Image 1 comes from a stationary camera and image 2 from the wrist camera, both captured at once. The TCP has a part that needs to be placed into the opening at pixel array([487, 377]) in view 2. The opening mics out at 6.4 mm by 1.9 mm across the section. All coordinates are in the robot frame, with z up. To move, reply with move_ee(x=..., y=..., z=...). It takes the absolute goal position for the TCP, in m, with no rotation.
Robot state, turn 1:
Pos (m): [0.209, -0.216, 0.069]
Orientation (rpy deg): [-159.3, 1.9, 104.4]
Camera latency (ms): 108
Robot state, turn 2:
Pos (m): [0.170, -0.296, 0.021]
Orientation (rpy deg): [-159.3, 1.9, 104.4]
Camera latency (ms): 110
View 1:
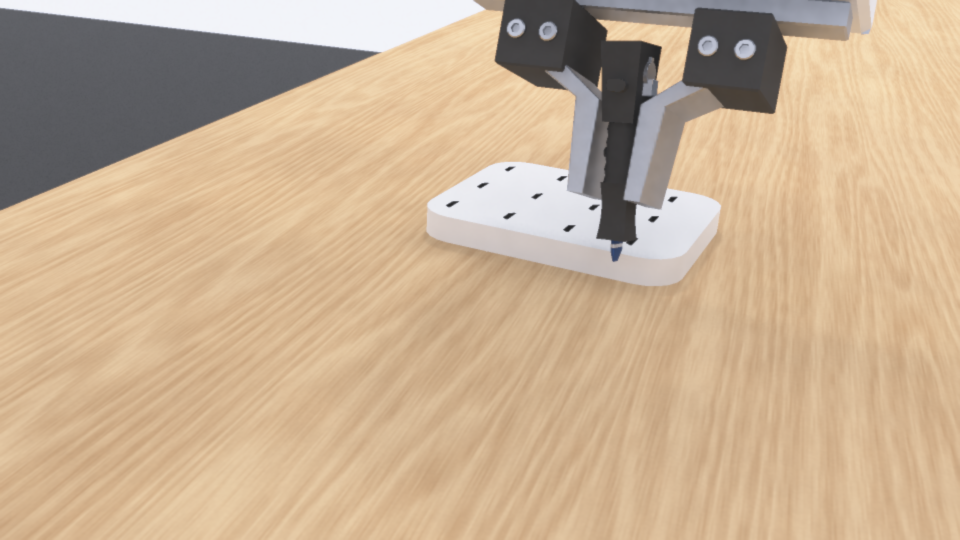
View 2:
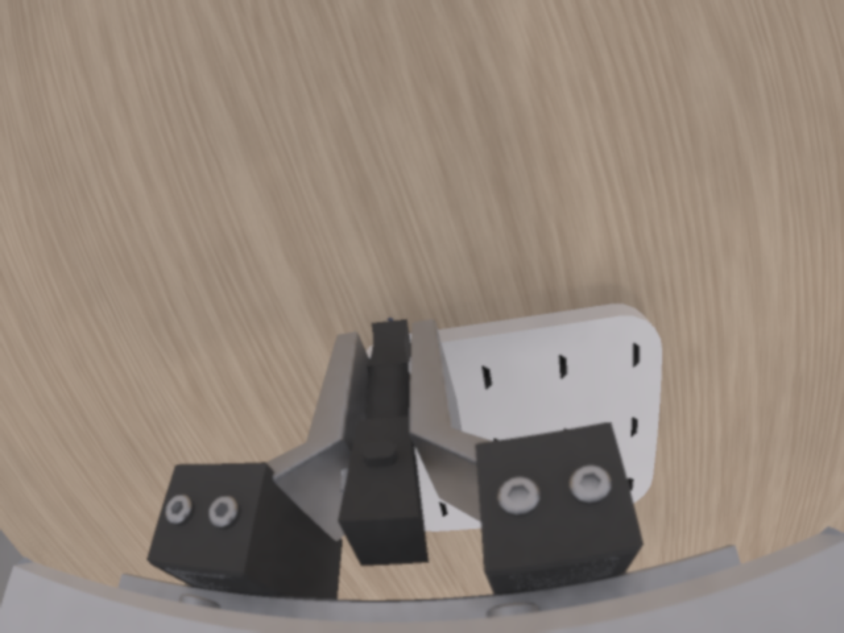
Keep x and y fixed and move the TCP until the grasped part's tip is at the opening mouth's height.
move_ee(x=0.170, y=-0.296, z=0.021)
